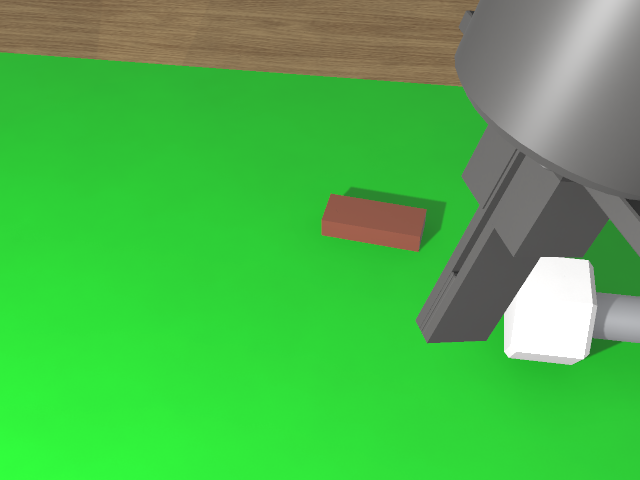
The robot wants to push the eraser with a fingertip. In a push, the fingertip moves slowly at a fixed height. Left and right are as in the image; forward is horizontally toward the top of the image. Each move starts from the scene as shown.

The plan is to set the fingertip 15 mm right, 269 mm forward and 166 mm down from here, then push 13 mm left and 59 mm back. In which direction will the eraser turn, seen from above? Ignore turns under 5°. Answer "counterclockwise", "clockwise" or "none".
clockwise

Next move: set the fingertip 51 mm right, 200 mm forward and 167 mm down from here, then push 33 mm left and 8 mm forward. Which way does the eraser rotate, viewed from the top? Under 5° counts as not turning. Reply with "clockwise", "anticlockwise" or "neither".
neither

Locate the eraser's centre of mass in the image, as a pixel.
[373, 222]

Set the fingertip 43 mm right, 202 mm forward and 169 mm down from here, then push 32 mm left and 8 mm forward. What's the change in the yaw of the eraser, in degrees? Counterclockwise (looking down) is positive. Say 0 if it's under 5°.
0

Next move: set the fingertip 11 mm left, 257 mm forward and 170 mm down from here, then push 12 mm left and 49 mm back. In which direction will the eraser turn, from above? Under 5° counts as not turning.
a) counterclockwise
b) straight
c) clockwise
a

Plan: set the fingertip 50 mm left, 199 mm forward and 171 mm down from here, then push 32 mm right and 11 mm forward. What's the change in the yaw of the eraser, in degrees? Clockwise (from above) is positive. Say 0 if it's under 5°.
23

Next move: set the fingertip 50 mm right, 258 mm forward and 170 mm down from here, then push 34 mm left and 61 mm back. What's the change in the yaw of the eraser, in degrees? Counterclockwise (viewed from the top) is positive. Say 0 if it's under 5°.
-43

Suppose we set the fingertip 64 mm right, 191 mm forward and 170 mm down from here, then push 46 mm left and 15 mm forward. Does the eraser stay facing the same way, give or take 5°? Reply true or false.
true

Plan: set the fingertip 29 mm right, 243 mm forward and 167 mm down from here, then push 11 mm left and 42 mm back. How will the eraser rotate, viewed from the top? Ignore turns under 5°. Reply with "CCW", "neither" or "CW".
CW

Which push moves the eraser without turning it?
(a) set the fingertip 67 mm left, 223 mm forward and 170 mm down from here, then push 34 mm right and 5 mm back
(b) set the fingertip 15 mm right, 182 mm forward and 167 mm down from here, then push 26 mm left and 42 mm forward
(a)
